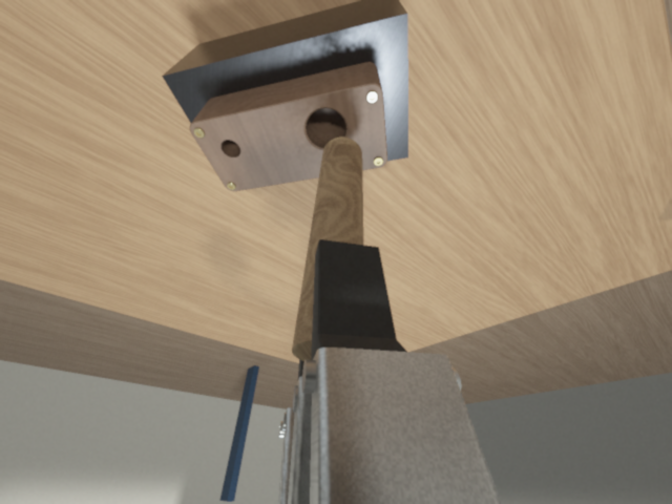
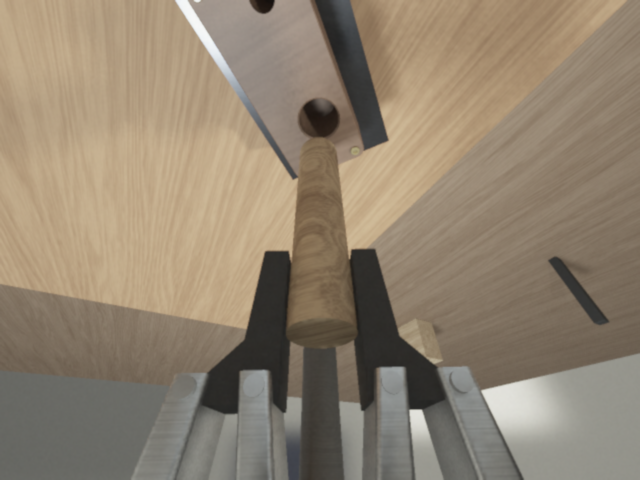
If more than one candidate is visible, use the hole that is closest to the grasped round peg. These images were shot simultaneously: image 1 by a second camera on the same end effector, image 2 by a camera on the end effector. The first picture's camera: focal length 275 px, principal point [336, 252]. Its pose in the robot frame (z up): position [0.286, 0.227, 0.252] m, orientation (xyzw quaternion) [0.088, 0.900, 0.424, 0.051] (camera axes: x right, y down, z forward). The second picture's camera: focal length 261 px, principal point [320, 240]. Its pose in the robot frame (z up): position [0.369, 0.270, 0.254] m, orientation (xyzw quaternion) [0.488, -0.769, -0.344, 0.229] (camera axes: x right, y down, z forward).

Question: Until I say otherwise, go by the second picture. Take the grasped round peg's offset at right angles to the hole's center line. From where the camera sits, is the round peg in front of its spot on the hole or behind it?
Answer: behind

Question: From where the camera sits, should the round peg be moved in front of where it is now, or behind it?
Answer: in front

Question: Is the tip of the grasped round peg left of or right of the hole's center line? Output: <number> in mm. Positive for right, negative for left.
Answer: -0.7

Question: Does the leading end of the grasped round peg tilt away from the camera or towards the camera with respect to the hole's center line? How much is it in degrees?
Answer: away, 2 degrees

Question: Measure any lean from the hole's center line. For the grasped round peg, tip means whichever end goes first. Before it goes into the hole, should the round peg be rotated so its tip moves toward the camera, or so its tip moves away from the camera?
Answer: It should be rotated so its tip moves toward the camera.
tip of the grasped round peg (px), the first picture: [342, 156]
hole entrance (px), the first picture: [326, 130]
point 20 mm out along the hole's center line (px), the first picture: [324, 150]
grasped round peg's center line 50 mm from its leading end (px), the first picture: [337, 227]
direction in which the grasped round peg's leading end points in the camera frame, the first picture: [0.05, -0.77, 0.64]
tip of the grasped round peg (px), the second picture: [318, 155]
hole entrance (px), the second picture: [318, 120]
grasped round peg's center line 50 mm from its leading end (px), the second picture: [319, 218]
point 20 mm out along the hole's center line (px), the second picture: [319, 137]
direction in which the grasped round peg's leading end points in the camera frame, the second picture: [-0.01, -0.73, 0.69]
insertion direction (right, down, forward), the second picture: [-0.02, -0.75, 0.66]
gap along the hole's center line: 20.9 mm
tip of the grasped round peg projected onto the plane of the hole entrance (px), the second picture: [318, 136]
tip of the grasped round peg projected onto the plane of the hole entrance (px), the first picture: [342, 135]

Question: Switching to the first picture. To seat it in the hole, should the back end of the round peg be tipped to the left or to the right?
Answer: right

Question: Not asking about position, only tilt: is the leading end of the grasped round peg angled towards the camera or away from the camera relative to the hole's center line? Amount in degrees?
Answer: 0 degrees
